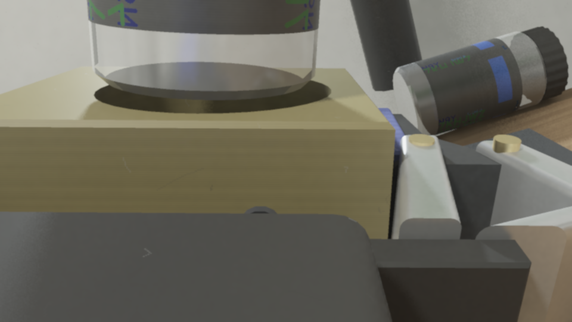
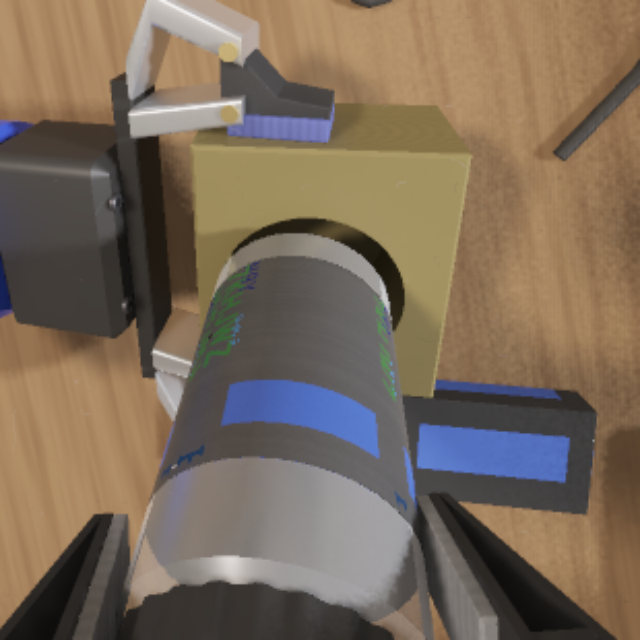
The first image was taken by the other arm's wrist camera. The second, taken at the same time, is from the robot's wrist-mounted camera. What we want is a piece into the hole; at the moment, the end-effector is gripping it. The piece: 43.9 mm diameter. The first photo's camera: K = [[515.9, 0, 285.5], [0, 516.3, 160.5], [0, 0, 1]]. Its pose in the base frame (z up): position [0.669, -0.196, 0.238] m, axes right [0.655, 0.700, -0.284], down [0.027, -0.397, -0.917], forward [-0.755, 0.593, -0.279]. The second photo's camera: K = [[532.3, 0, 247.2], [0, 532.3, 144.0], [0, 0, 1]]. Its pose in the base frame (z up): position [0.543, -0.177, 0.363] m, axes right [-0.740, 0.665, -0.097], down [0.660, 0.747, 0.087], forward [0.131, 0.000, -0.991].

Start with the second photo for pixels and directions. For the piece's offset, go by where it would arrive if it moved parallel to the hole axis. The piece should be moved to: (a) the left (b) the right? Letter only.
b

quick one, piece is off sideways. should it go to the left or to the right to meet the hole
to the right

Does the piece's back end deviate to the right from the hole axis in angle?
No

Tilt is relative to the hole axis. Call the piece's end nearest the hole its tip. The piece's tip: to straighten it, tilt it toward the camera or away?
Away, by 2°.

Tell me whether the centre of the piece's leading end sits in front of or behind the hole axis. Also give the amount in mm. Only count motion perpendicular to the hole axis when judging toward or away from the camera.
In front, 1.3 mm

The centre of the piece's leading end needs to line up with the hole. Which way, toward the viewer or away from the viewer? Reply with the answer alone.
Away
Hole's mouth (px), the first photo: [216, 88]
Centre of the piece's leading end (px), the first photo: [207, 77]
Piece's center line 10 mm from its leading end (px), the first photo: [207, 27]
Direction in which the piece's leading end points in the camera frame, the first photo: [-0.05, 0.94, 0.34]
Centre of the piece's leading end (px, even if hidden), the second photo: [300, 300]
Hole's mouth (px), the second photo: [309, 298]
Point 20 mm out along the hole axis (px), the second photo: [309, 354]
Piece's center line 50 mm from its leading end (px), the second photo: [284, 494]
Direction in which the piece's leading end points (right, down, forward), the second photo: [0.15, -0.41, 0.90]
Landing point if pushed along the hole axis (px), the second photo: [300, 294]
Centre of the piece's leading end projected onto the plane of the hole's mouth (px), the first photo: [208, 90]
